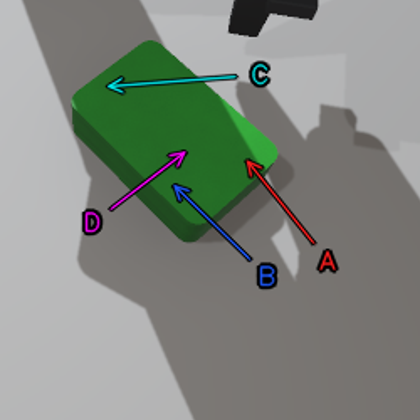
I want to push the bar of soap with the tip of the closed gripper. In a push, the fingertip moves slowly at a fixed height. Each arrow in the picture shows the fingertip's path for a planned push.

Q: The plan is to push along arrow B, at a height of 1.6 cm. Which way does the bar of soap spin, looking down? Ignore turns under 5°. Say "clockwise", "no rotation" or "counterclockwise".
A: clockwise
